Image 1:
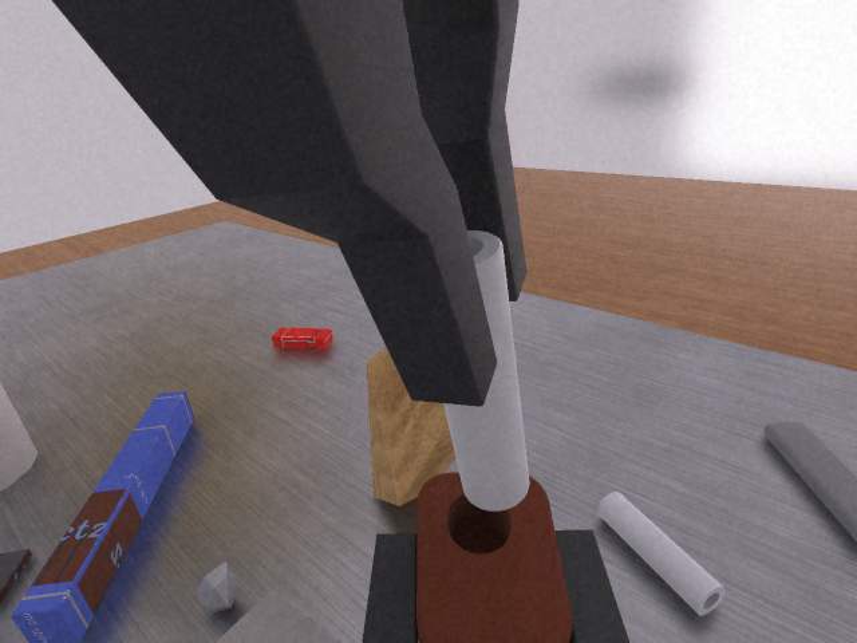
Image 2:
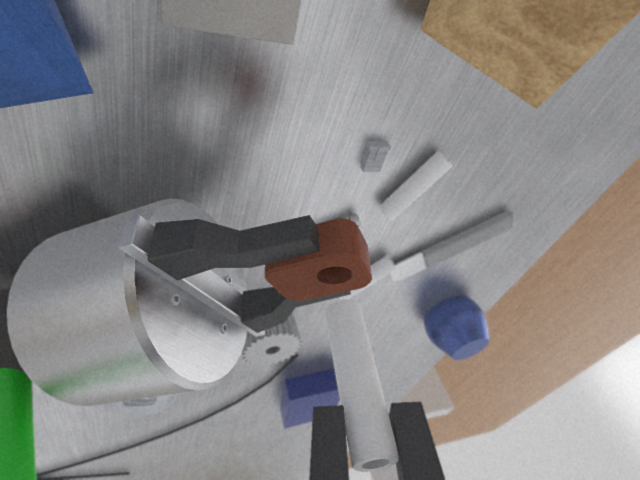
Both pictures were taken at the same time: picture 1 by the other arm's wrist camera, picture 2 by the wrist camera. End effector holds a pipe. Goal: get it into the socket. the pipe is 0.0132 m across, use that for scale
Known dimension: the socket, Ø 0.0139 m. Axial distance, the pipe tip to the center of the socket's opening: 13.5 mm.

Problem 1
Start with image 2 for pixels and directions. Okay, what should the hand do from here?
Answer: Swing the pipe's rear end 6° left and 12° away from the camera, pivoting on its leading end. Shift the pipe 2.1 mm left and 2.2 mm toward the camera. Then guide it straight in.
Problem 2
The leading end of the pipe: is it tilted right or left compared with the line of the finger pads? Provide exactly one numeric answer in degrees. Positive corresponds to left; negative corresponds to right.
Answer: 6
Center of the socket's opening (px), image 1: (479, 521)
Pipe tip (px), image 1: (495, 482)
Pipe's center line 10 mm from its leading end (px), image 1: (489, 447)
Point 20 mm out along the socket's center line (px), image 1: (484, 471)
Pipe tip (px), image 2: (342, 310)
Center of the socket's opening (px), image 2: (334, 275)
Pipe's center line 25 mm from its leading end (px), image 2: (356, 373)
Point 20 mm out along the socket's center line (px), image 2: (337, 325)
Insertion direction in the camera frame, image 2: [-0.04, -0.84, 0.55]
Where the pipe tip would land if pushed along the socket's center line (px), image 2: (340, 278)
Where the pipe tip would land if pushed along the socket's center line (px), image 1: (490, 514)
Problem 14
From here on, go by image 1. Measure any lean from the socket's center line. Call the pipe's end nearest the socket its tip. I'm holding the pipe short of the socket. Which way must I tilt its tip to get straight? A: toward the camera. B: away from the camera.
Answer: B
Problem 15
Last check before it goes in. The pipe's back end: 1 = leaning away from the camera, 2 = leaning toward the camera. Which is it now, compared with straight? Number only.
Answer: 1
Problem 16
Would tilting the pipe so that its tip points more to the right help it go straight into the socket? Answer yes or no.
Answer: no
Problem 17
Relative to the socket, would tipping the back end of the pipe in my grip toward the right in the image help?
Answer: Yes
